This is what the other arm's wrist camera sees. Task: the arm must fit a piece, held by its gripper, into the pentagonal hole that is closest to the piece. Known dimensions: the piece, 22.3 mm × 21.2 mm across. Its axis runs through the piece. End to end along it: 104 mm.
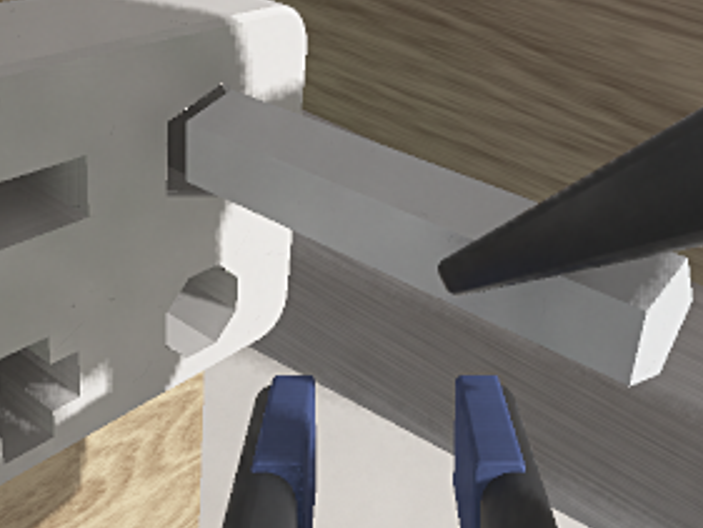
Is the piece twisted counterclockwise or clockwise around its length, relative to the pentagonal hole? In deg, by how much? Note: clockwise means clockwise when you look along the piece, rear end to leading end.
0.0°
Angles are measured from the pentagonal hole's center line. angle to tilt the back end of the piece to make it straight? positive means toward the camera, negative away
-2.4°
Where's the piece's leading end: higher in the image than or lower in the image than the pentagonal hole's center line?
Higher
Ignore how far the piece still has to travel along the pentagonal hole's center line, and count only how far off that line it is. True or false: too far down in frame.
False
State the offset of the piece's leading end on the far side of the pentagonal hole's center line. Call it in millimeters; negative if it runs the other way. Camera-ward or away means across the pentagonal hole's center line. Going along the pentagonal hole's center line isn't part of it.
-1.0
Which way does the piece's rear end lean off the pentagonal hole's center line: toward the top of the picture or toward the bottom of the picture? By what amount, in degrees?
Up, 1.7°
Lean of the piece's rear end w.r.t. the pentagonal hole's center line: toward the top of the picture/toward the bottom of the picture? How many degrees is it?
Up, 1.7°
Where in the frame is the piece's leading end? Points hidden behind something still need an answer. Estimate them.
[219, 141]
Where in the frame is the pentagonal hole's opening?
[208, 145]
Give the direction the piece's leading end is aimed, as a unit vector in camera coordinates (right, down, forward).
[-0.77, -0.33, 0.55]
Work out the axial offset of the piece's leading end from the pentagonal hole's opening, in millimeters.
3.3 mm
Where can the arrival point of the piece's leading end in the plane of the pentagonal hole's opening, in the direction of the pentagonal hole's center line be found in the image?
[209, 136]
